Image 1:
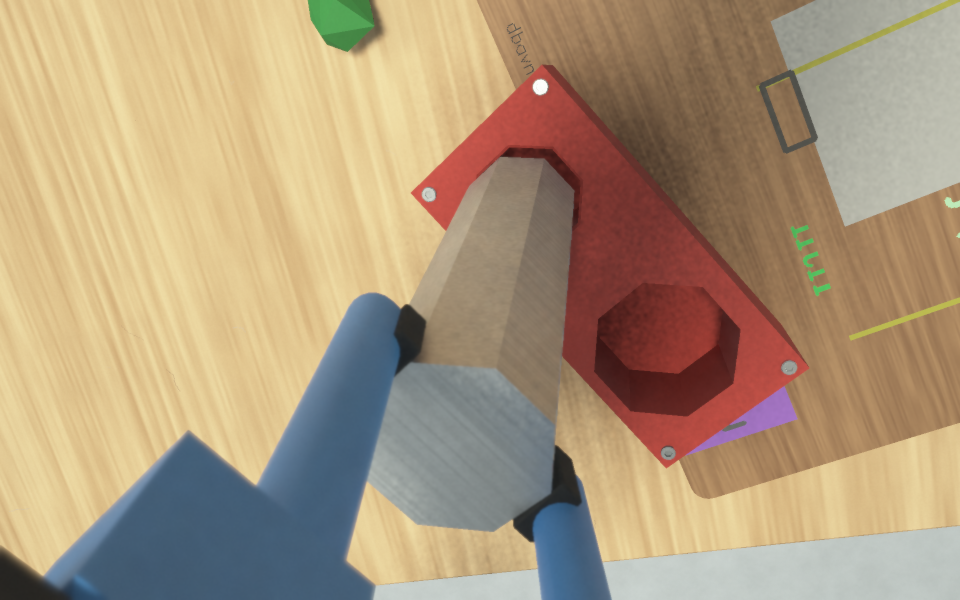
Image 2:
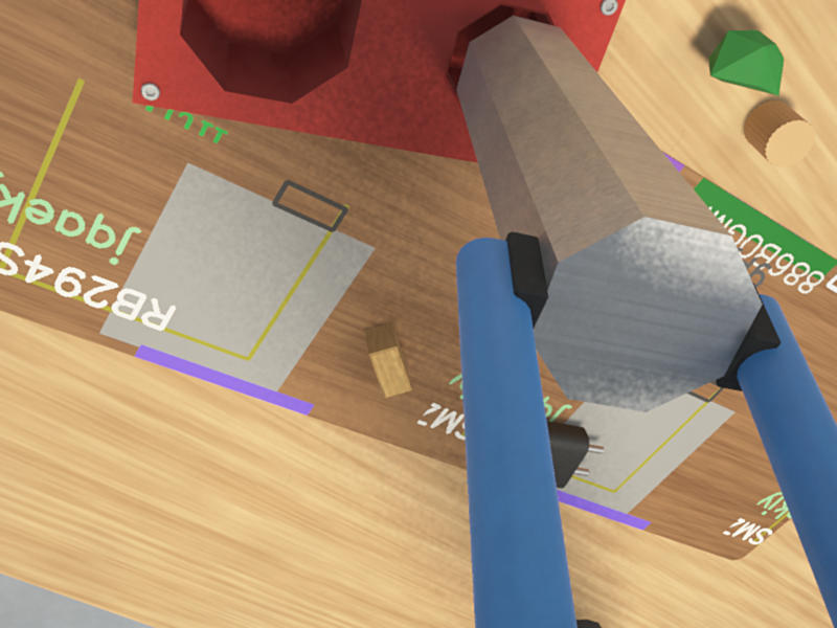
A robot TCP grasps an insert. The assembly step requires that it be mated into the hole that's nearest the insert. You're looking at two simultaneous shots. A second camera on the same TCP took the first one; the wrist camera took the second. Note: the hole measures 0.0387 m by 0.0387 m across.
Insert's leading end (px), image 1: x=520, y=209
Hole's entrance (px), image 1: x=528, y=199
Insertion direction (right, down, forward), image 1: [0.17, -0.30, 0.94]
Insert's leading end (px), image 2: x=518, y=79
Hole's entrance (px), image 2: x=506, y=66
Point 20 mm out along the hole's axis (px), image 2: x=520, y=89
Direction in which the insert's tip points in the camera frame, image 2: [-0.05, -0.52, 0.85]
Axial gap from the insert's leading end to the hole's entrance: 15 mm
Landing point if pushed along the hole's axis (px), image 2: x=507, y=62
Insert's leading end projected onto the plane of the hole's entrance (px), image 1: x=525, y=202

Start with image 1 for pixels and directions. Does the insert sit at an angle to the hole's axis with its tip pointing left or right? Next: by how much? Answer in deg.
2 deg left

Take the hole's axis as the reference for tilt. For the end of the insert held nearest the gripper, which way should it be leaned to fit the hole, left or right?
left

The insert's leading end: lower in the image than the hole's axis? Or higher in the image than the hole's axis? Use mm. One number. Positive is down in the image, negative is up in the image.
+1

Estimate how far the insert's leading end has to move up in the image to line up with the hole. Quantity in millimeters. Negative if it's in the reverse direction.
+1

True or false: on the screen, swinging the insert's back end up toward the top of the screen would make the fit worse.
False

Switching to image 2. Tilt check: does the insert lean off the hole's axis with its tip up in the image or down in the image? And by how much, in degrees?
6 deg down

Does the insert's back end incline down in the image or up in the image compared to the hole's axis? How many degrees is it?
6 deg up

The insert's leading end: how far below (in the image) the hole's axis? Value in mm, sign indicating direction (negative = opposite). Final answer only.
-1

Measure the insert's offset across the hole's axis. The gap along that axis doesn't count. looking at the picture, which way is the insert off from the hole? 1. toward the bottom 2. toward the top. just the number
2
